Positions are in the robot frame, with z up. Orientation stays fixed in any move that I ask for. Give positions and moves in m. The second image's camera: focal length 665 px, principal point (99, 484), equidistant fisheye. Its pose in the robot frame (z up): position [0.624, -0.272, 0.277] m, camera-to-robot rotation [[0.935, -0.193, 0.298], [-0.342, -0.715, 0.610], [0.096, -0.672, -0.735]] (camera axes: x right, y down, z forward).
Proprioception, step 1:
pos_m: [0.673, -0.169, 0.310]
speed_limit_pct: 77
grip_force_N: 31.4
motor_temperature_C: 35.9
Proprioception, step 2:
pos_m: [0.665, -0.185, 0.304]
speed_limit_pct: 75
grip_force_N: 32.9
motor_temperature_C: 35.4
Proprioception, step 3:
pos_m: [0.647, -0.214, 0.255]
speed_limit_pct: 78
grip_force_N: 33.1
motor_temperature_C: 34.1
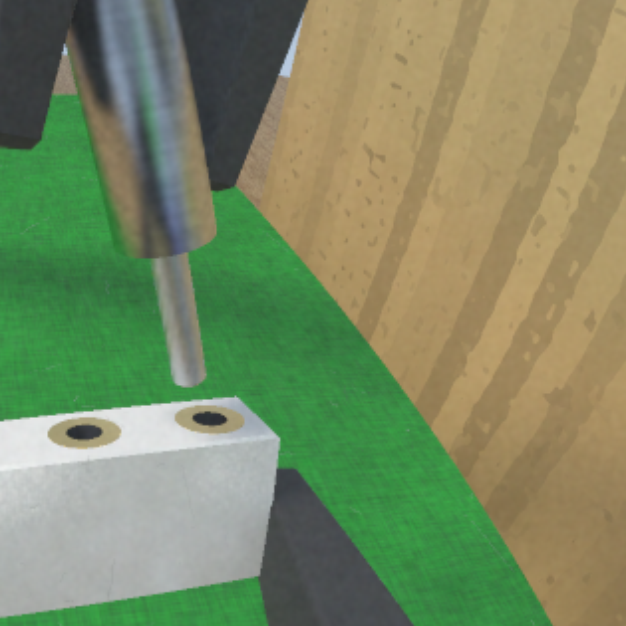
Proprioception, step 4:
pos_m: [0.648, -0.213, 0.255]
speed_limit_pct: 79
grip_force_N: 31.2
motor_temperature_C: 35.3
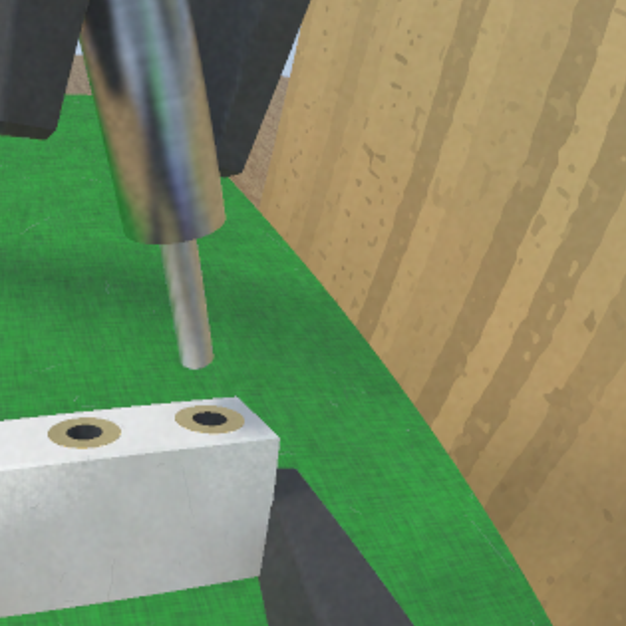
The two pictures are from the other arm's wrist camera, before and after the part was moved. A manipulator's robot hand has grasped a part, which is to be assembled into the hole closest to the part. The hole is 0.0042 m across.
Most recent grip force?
31.2 N
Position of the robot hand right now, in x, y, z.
[0.648, -0.213, 0.255]
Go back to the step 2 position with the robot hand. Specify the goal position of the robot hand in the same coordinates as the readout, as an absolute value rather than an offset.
[0.665, -0.185, 0.304]
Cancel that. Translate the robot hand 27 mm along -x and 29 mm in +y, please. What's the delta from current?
[-0.027, 0.029, 0.000]
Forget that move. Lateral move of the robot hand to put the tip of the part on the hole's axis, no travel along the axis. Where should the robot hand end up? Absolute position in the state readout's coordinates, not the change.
[0.649, -0.215, 0.256]
